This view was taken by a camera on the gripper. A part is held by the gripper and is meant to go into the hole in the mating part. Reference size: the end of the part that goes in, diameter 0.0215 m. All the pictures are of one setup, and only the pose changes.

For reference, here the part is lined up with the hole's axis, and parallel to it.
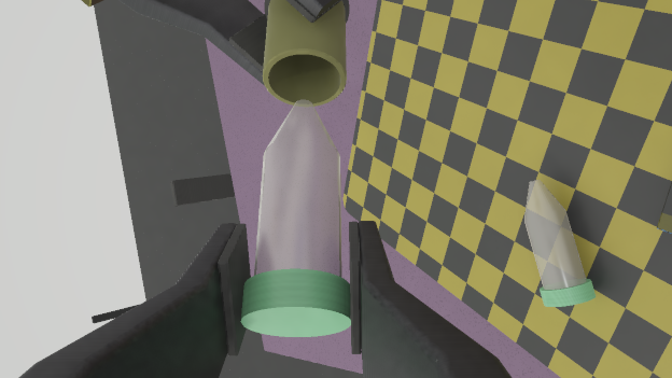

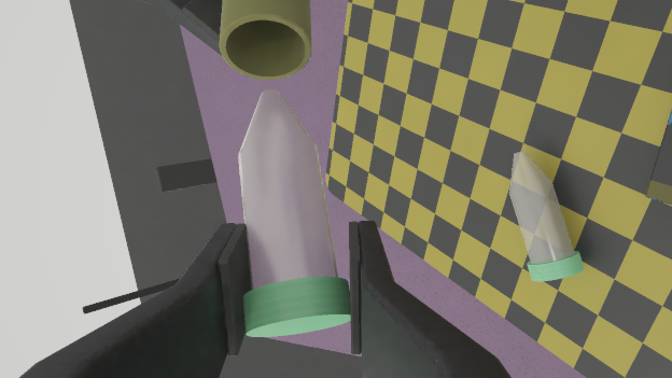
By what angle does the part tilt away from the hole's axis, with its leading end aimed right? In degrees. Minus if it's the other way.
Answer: -7

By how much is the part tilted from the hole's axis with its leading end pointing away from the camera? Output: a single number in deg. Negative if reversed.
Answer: -5

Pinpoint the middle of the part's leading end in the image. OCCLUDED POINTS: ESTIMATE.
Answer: [270, 94]

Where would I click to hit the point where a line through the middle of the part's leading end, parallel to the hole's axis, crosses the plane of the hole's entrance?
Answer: [270, 67]

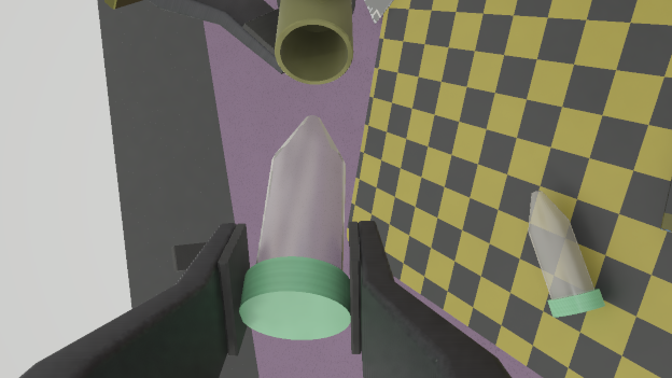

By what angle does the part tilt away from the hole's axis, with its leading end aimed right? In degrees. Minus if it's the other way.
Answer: 2

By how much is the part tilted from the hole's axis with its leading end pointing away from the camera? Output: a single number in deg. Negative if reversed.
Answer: 0

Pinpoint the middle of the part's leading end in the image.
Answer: [312, 121]

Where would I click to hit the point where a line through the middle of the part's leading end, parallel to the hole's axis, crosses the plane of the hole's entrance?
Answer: [314, 73]

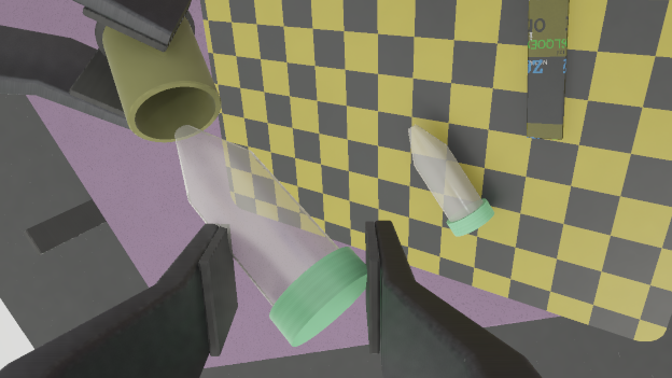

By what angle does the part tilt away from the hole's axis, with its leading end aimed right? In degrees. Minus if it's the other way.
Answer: -17

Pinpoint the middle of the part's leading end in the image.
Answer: [183, 132]

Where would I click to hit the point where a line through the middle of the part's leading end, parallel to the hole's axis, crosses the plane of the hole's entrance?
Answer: [178, 120]

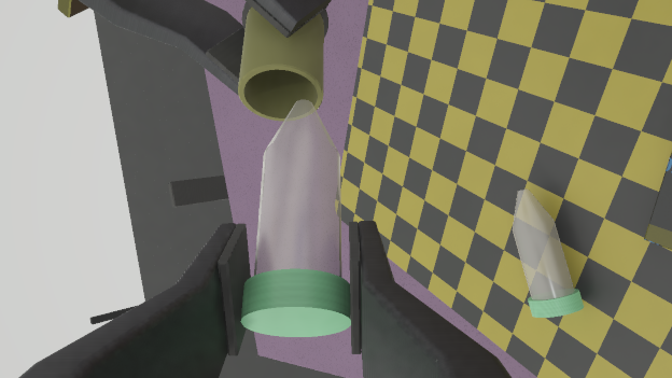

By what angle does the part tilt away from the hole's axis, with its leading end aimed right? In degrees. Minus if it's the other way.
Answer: 0

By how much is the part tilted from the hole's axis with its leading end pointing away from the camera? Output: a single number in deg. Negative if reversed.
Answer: 0

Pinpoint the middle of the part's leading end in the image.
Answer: [303, 105]

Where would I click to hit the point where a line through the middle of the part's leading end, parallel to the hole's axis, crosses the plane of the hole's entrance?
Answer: [304, 93]

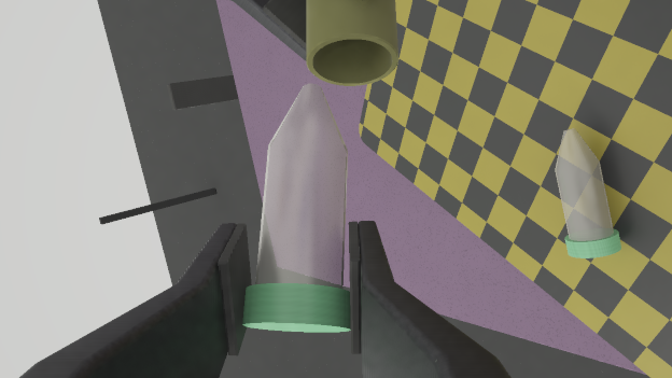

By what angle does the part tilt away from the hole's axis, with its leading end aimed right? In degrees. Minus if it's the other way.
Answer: 3

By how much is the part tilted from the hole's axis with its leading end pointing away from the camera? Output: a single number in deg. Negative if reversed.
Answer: 1

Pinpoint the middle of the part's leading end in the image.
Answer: [312, 88]

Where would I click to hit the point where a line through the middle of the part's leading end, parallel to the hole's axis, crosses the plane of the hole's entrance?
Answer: [312, 69]

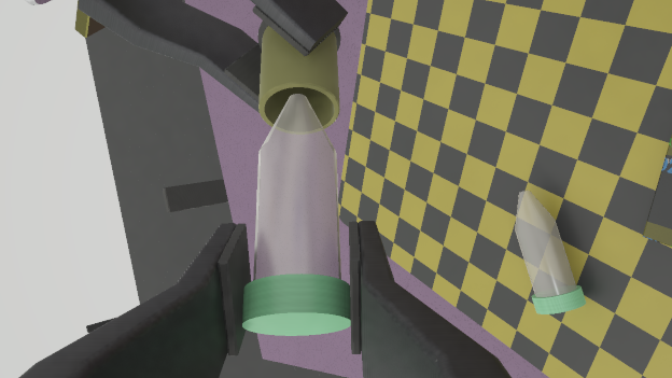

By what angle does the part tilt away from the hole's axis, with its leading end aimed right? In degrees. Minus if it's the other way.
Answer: 0

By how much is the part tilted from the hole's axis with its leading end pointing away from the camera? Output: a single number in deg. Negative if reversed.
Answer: -4

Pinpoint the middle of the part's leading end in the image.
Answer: [297, 99]

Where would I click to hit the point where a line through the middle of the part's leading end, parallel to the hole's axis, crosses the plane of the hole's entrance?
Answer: [298, 85]

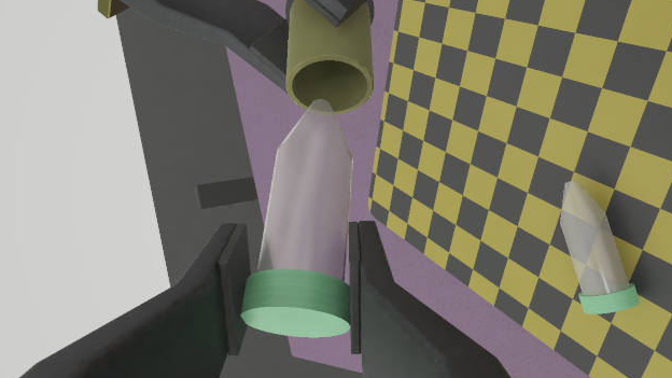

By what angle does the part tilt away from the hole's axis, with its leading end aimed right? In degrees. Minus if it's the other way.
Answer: 5

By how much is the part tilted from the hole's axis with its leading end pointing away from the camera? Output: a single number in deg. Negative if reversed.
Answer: -1

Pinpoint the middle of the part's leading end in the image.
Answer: [321, 105]

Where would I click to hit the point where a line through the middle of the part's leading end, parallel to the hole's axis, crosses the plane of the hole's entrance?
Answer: [321, 97]
